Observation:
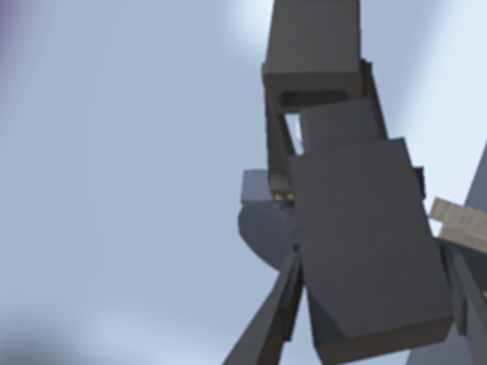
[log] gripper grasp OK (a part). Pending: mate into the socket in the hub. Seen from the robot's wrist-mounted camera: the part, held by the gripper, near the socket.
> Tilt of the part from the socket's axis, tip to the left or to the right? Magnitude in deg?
10° left
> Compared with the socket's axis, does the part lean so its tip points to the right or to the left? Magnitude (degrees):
10° left
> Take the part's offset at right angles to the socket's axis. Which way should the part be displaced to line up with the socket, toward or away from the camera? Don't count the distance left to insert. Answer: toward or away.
away
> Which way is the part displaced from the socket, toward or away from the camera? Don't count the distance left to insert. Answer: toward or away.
toward
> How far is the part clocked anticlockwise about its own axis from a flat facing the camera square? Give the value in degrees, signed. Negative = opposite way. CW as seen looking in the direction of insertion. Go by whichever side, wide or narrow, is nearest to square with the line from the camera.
-3
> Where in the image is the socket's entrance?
(315, 100)
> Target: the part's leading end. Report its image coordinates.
(337, 111)
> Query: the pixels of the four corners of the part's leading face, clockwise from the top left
(298, 108), (374, 96), (374, 113), (301, 125)
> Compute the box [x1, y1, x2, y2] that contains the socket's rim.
[278, 90, 350, 108]
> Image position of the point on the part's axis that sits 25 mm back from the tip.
(349, 168)
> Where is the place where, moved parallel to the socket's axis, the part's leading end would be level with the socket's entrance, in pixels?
(338, 69)
